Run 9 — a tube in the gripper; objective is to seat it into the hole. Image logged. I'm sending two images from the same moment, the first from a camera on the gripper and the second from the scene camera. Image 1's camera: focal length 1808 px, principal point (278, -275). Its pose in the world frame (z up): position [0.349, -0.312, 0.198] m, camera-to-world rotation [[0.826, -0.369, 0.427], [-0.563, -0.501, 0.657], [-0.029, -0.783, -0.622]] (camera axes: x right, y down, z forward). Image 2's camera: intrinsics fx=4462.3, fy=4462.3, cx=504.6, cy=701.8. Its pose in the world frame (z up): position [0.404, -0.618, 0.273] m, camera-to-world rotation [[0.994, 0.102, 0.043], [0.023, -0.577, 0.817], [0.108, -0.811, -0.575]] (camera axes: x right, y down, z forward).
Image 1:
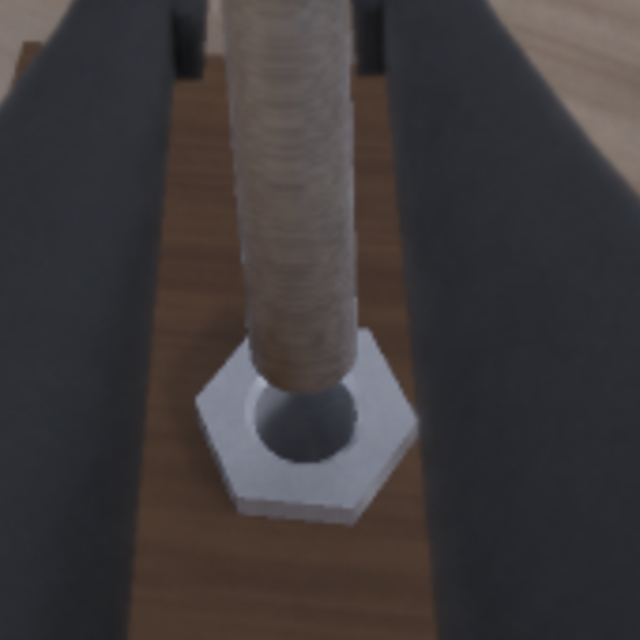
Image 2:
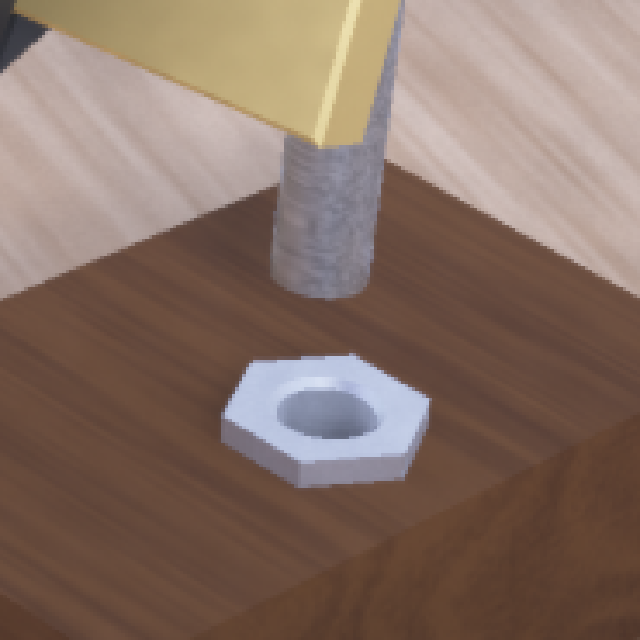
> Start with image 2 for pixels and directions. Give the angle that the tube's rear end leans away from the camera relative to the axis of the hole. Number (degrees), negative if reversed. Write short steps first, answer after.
If it were straight, the tube would be seen about 60° from end-on
It's seen about 64° from end-on
Its rear end leans 64 - 60 = 4° further from the camera, so its tip points nearer to the camera
=> 4

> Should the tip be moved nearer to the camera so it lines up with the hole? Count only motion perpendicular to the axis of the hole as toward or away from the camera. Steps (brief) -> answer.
Image 2: tip at (318, 275), hole at (327, 407)
Image 1: tip at (303, 346), hole at (305, 410)
Let g be the gap along the axis, d the offset away from image 2's camera, and s the offset to the right in image 2
s ≈ -2.2 mm
In image 2 it looks 12.9 mm out along the axis: 0.85 g + 0.52 d = 12.9
In image 1 it looks 0.1 mm across the axis (right is positive): -0.55 d + 0.83 s = 0.1
Solving: g = 17.3 mm, d = -3.5 mm
=> no
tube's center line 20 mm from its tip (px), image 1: (295, 198)
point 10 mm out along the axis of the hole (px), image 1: (303, 352)
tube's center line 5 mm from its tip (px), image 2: (324, 229)
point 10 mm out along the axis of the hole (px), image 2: (335, 323)
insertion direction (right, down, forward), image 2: [-0.11, 0.81, 0.58]
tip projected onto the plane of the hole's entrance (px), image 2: (304, 422)
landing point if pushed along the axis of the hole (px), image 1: (307, 448)
